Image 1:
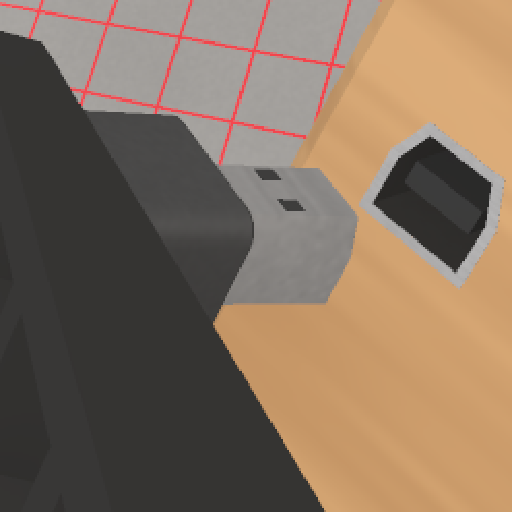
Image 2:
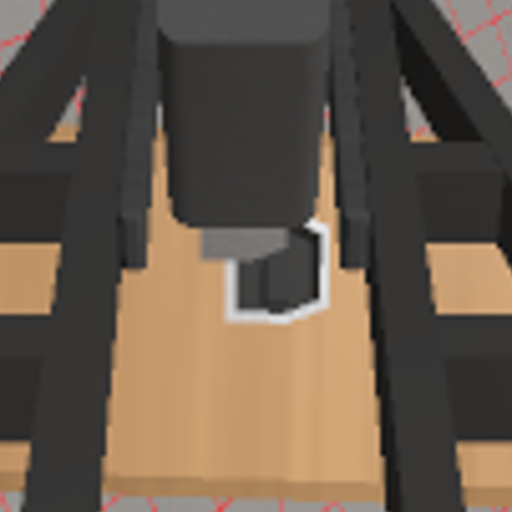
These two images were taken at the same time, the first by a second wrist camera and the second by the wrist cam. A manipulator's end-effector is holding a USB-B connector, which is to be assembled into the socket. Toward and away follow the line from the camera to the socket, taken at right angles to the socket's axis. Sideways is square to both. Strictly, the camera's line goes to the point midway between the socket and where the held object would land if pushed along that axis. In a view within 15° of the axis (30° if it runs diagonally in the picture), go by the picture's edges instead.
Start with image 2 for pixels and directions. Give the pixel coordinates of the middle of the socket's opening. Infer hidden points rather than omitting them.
x=278, y=265
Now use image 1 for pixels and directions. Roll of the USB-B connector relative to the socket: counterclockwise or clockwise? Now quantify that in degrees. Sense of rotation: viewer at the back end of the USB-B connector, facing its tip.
Counterclockwise, 1°
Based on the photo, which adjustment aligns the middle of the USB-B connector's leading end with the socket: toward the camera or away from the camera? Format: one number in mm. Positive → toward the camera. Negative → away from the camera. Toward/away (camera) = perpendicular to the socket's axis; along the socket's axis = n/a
+4.7
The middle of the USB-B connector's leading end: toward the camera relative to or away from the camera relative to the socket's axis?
Away
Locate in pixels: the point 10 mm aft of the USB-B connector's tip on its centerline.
x=211, y=228
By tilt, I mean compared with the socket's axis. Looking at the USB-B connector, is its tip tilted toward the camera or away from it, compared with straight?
toward
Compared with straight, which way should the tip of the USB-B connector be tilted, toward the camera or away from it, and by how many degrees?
Away from the camera, 13°
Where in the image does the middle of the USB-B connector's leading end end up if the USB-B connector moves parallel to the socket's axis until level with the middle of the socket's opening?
x=384, y=207
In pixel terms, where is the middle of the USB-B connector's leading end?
x=321, y=230
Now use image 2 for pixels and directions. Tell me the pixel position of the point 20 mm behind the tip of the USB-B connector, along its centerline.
x=243, y=102
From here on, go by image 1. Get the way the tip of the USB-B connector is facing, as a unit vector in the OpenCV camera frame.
[0.89, 0.07, 0.45]
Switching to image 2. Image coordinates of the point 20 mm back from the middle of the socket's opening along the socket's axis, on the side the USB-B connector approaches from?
x=288, y=248
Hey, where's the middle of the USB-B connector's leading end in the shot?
x=243, y=218
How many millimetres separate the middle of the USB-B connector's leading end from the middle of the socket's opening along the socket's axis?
9.0 mm
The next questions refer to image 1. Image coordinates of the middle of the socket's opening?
x=437, y=199
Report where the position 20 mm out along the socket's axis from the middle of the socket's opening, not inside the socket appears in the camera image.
x=289, y=253
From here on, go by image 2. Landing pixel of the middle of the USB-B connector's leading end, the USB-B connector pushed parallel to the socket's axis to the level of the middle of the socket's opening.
x=241, y=227
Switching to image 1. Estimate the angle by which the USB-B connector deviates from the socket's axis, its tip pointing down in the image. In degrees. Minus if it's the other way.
+16
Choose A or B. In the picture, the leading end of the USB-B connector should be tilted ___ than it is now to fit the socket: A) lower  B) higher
B
